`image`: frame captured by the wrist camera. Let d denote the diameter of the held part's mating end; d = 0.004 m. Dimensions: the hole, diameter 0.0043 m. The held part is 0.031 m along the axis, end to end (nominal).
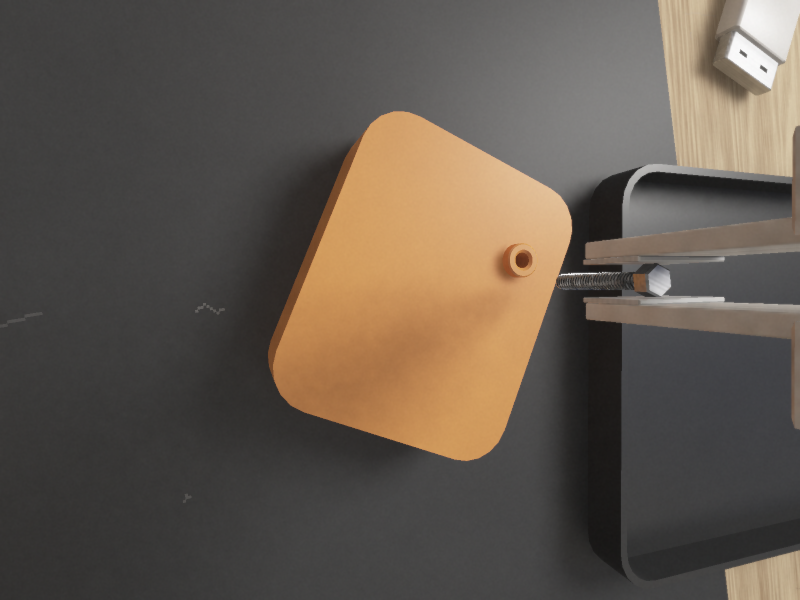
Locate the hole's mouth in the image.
[523, 260]
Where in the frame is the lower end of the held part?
[561, 281]
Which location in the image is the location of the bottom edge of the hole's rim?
[523, 268]
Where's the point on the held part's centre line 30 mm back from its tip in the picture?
[656, 280]
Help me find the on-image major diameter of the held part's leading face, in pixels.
15 px
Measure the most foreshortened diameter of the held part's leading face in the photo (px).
12 px
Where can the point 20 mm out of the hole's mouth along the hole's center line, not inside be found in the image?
[571, 255]
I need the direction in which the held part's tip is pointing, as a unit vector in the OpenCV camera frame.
[-0.32, -0.02, 0.95]
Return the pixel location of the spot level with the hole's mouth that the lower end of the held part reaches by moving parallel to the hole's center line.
[541, 281]
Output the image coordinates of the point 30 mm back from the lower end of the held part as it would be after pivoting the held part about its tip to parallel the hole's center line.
[656, 280]
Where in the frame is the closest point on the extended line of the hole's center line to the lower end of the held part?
[542, 258]
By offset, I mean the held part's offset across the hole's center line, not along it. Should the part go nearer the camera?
Yes
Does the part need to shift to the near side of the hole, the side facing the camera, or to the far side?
near
